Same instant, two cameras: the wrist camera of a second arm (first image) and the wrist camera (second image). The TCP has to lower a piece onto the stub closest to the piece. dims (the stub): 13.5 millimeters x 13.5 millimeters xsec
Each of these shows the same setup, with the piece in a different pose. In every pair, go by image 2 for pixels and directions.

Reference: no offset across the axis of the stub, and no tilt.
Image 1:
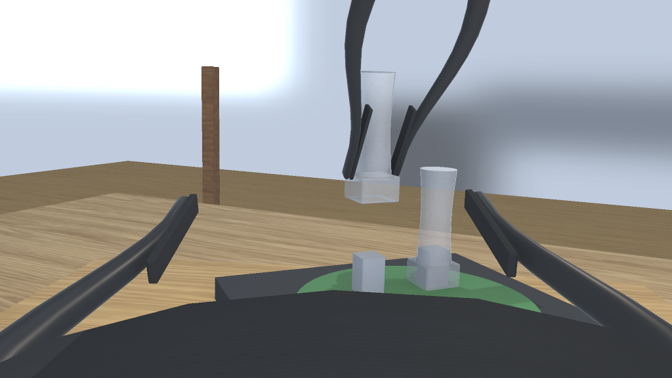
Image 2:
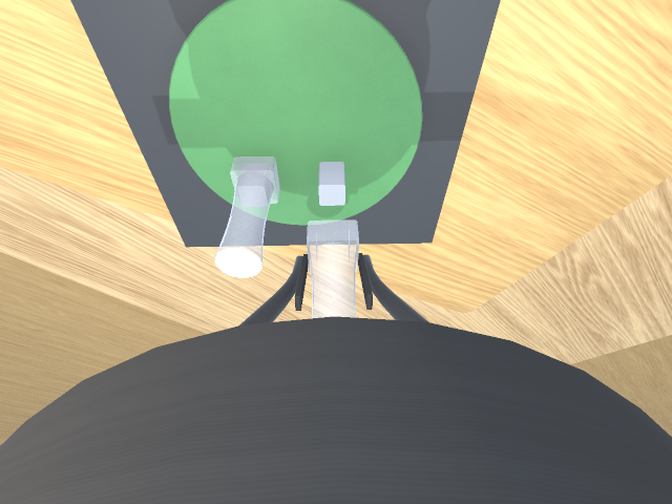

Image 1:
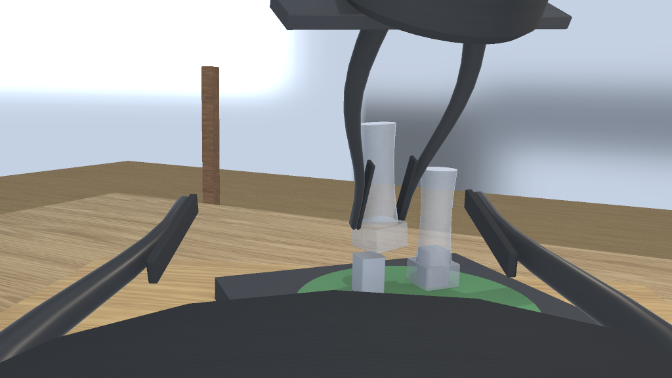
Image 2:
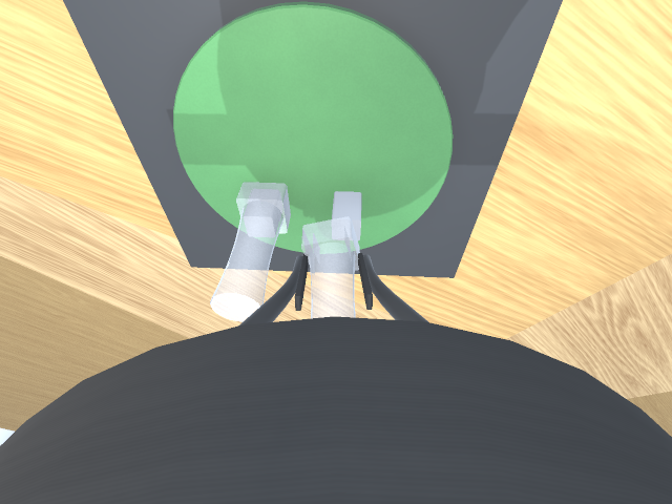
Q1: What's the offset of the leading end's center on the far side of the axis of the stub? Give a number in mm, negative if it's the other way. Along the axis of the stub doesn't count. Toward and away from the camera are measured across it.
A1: 0.6
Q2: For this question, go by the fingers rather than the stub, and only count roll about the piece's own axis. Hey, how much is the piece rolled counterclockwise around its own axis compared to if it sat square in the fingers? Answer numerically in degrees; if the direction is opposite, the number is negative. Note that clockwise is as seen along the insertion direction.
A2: 14
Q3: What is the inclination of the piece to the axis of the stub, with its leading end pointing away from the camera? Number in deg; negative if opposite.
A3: 0
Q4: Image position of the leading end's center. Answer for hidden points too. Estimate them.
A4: (332, 237)
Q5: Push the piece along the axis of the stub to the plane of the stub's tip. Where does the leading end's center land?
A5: (332, 230)

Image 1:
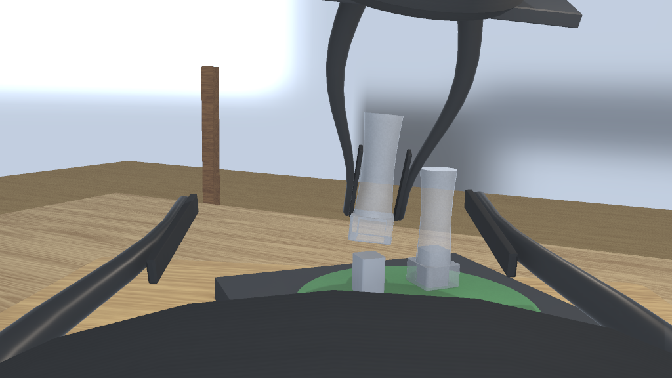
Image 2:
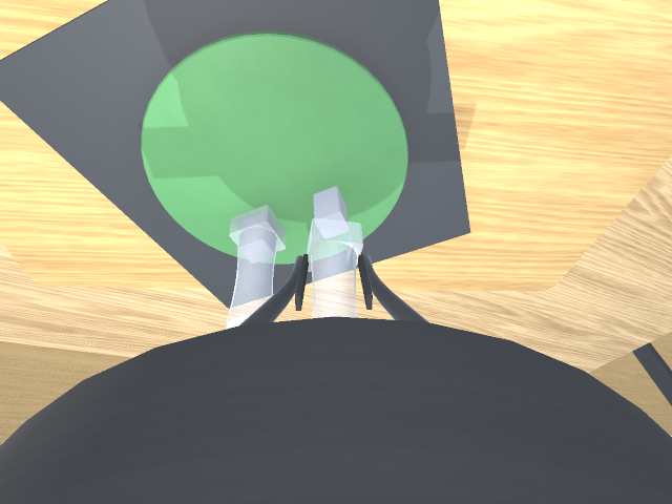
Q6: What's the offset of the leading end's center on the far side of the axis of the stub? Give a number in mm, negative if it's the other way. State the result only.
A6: -1.6
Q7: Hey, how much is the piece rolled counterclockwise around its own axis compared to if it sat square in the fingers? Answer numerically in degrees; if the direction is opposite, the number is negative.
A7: -10
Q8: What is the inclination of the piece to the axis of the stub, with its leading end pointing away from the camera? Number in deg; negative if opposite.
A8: -1
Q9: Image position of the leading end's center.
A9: (333, 237)
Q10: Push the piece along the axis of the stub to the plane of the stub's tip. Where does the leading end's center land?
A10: (331, 223)

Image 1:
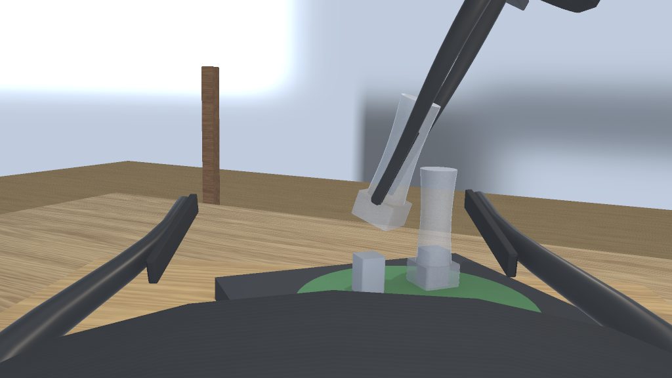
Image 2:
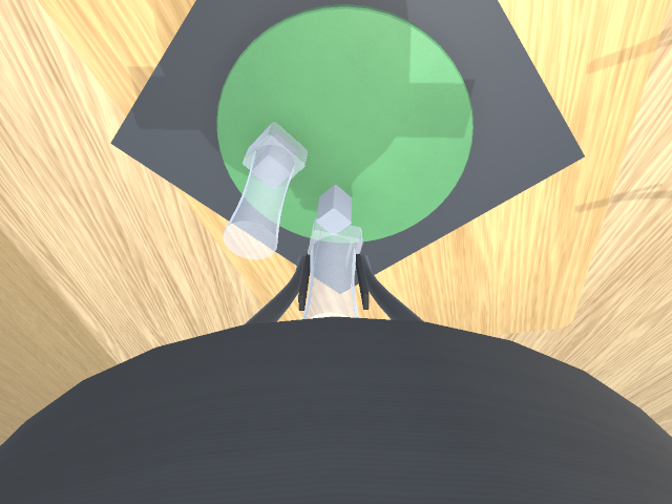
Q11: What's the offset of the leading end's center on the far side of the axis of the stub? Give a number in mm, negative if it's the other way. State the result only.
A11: -4.3
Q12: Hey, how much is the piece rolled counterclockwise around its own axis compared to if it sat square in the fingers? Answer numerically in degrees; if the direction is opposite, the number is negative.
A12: -13
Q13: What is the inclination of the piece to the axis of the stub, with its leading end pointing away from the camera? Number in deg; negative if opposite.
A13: 18
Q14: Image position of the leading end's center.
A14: (333, 243)
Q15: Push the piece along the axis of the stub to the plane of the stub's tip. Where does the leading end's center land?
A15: (335, 215)

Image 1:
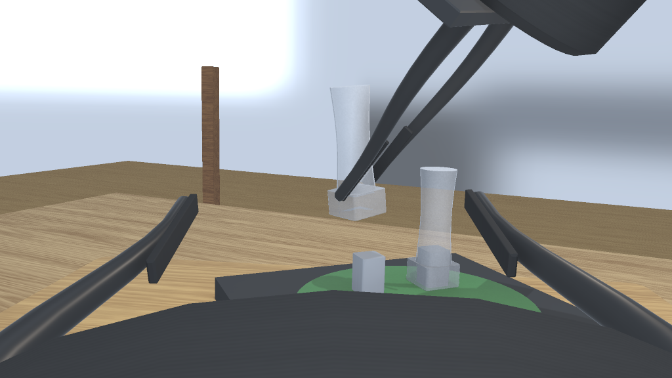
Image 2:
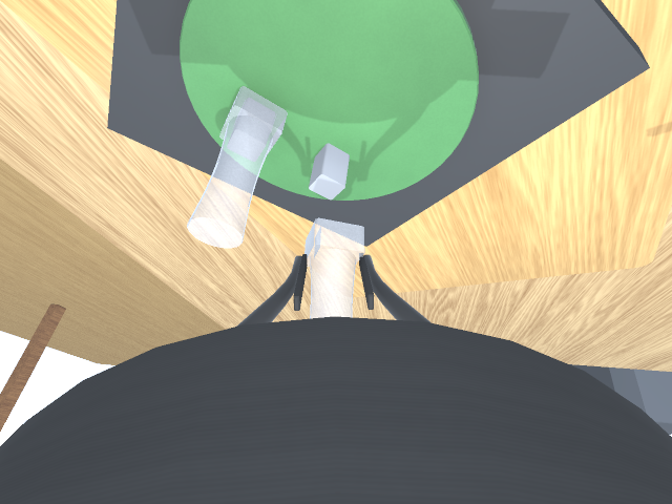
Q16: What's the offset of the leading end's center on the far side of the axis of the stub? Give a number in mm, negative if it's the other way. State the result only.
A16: 3.3
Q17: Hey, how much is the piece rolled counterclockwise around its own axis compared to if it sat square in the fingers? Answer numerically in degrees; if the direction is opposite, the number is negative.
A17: -17
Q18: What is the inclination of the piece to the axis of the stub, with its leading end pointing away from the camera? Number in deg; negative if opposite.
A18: -2
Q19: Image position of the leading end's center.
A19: (333, 234)
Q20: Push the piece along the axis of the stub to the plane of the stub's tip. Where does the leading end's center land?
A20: (339, 194)

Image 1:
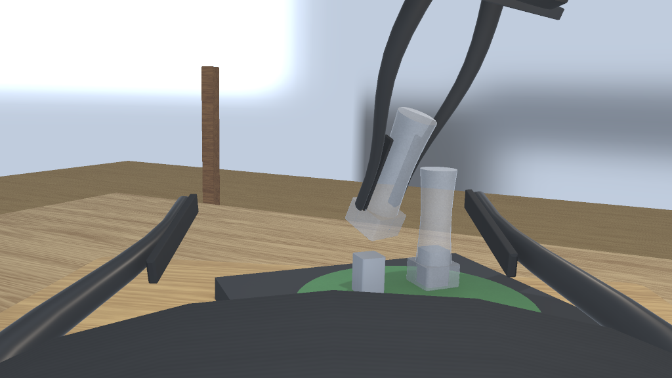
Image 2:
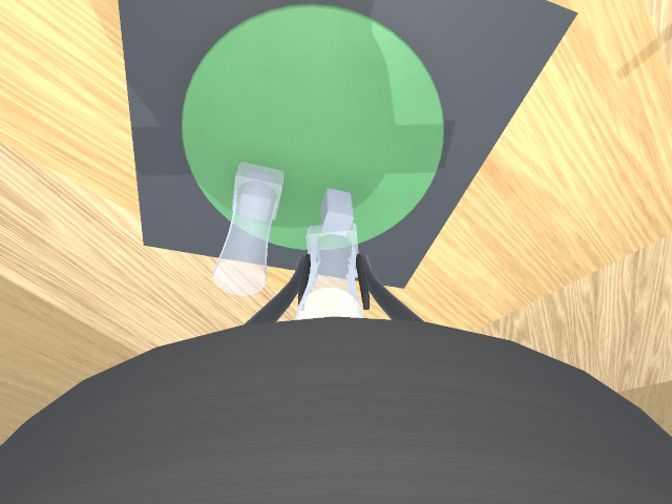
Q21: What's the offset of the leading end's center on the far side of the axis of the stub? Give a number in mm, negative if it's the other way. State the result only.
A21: 1.3
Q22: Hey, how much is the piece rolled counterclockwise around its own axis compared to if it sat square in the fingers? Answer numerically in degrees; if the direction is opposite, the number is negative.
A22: 4
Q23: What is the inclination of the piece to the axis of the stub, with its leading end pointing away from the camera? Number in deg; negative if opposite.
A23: 24
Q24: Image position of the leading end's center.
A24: (334, 246)
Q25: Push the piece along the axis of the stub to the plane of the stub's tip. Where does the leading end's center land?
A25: (333, 226)
